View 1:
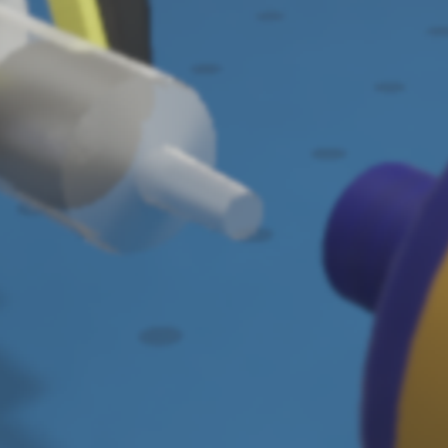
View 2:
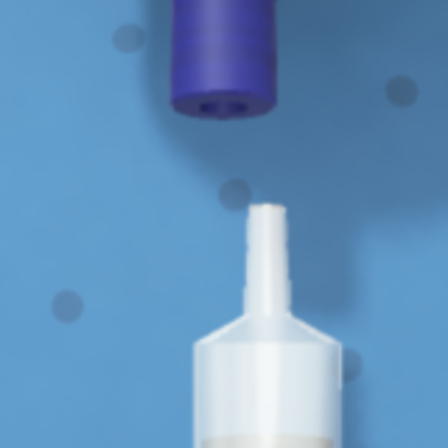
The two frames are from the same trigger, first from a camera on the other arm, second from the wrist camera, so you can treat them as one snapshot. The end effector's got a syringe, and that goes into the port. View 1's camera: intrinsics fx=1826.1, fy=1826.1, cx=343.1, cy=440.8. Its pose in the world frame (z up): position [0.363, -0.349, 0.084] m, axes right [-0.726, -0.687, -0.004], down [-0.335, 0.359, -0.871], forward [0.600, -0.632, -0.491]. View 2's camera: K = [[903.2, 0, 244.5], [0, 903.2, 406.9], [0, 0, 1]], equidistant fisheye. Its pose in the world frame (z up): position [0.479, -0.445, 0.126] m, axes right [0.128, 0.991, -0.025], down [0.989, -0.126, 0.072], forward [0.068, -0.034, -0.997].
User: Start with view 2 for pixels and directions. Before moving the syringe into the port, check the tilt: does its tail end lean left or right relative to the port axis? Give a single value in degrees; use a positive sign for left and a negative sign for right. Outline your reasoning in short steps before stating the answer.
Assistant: Tip at (267, 207)
20 mm back along its center line: (267, 390)
If it were straight, that would be at (267, 390)
The difference has a component of 0.0 px right
At about 9.19 px/mm, that's 0.0 / 9.19 = 0.0 mm
Its tail end leans asin(0.0 / 20) = 0° that way
Answer: 0

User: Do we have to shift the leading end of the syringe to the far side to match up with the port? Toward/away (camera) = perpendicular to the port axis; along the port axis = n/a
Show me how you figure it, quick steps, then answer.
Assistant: View 2: tip at (267, 207), port at (223, 107)
View 1: tip at (243, 216), port at (376, 232)
Let g be the gap along the axis, d the offset away from view 2's camera, and s the offset to the right in view 2
s ≈ 4.8 mm
In view 2 it looks 10.9 mm out along the axis: 0.97 g + 0.26 d - 0.01 s = 10.9
In view 1 it looks 3.3 mm across the axis (down is positive): 0.82 d + 0.57 s = 3.3
Solving: g = 11.1 mm, d = 0.7 mm
Answer: No

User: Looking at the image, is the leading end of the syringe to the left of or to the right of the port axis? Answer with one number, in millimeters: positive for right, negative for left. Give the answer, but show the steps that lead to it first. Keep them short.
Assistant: Tip at (267, 207), port at (223, 107)
Gap along the axis ≈ 11.1 mm
Pushed straight in, it lands at (266, 109)
Its miss has a component of 43.4 px right
Scale that way ≈ 9.1 px/mm
Offset = 43.4 / 9.1 = 4.8 mm
Answer: 4.8
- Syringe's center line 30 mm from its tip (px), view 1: (50, 120)
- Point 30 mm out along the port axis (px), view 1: (160, 132)
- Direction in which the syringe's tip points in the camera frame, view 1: [0.63, 0.38, -0.68]
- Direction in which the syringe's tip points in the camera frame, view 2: [0.00, -1.00, -0.07]
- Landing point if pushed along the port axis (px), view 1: (329, 258)
